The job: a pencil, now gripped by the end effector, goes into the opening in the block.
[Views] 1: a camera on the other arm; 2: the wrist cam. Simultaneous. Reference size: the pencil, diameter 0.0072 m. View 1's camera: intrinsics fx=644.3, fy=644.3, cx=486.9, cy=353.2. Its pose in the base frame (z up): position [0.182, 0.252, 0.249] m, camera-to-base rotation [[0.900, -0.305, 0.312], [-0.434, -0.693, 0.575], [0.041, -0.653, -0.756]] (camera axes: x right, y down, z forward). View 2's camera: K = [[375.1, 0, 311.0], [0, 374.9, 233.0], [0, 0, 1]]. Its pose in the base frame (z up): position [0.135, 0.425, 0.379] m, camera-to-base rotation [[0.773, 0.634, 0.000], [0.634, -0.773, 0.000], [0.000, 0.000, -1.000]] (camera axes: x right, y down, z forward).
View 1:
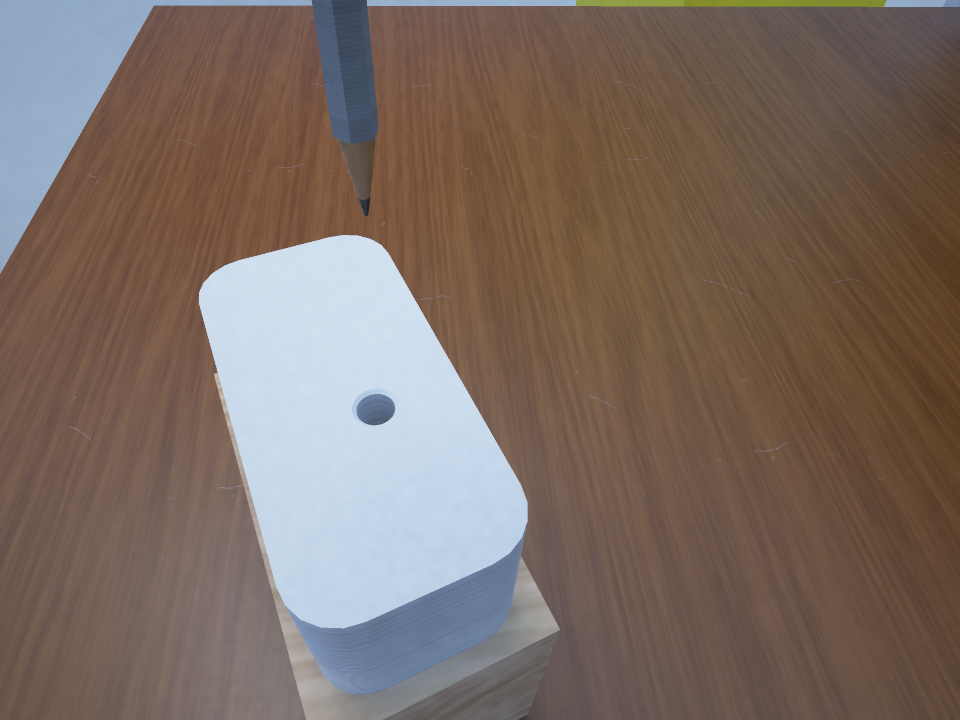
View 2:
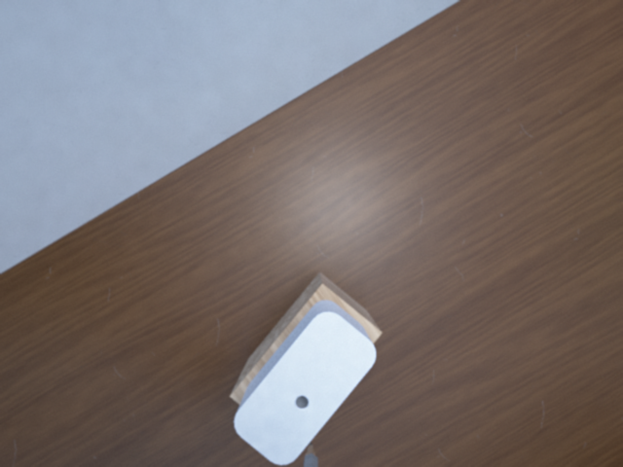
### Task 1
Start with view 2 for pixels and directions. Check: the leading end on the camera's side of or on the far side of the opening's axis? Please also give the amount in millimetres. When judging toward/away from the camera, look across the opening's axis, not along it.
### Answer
0.5 mm to the camera's side
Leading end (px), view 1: (366, 215)
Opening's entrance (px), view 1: (375, 407)
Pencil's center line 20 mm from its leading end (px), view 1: (352, 102)
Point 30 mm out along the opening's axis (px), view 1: (360, 310)
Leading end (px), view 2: (310, 442)
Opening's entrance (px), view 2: (302, 402)
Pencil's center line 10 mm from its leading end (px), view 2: (310, 454)
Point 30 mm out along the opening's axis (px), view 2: (300, 426)
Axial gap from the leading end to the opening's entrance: 47.5 mm
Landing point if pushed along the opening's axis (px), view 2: (310, 402)
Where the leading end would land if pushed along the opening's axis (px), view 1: (387, 387)
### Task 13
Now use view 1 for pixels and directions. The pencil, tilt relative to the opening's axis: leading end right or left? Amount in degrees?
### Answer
0 deg
